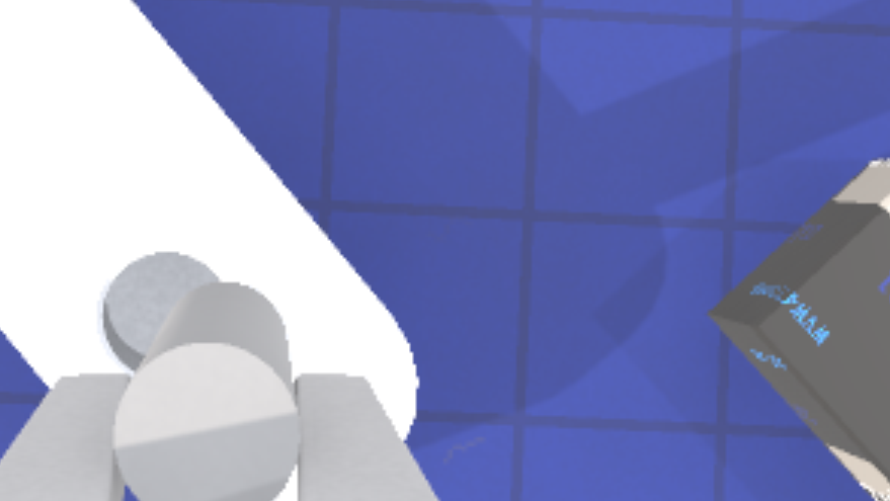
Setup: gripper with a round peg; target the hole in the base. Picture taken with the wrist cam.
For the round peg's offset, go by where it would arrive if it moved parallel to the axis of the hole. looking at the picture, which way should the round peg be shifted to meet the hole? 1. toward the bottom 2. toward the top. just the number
2

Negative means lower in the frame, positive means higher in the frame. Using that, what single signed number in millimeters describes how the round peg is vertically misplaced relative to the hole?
-2.2 mm

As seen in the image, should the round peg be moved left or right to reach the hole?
Left

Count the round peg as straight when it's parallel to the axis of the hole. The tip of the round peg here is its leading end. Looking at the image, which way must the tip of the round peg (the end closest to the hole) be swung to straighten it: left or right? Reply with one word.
left

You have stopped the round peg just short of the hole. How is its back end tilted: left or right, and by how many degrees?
Left, 3°
